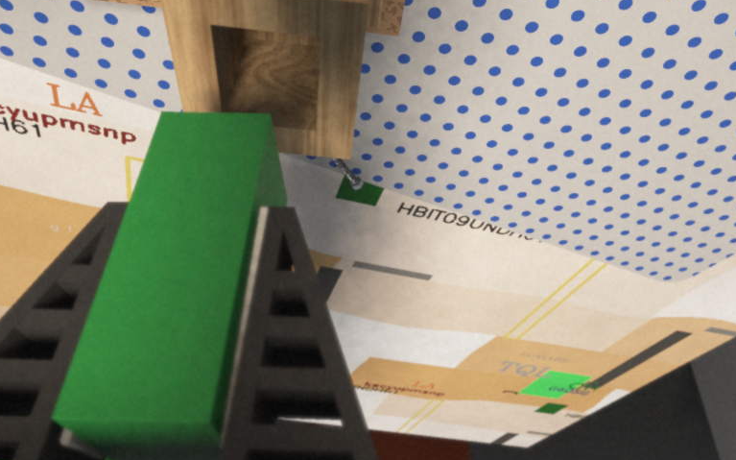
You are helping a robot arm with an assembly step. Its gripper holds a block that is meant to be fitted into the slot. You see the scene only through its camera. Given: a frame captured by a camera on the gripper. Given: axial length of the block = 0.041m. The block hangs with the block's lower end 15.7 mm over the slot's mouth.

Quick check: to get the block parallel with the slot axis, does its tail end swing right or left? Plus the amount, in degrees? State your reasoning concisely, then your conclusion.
Tip at (229, 158)
30 mm back along its center line: (183, 349)
If it were straight, that would be at (184, 349)
The difference has a component of 0.2 px left
At about 8.94 px/mm, that's 0.2 / 8.94 = 0.0 mm
Its tail end leans asin(0.0 / 30) = 0° that way
=> 0°
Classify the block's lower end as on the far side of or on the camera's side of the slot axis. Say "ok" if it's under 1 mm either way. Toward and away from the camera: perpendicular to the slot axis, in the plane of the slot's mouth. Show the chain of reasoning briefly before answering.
Tip at (229, 158), slot at (268, 82)
Gap along the axis ≈ 15.7 mm
Pushed straight in, it lands at (247, 86)
Its miss has a component of 9.3 px away from the camera
Scale that way ≈ 4.58 px/mm
Offset = 9.3 / 4.58 = 2.0 mm
=> Far side
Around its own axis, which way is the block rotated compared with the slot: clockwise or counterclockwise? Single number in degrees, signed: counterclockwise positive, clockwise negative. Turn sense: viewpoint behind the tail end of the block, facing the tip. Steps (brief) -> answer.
Across its tip, its midline runs from (180, 156) to (279, 159)
Matched to the slot, that would run from (178, 153) to (280, 162)
So it's rolled about 7° counterclockwise
=> 7
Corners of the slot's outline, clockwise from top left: (210, 24), (320, 37), (316, 131), (223, 121)
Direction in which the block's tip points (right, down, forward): [0.02, -0.80, 0.60]
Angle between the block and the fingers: 5°
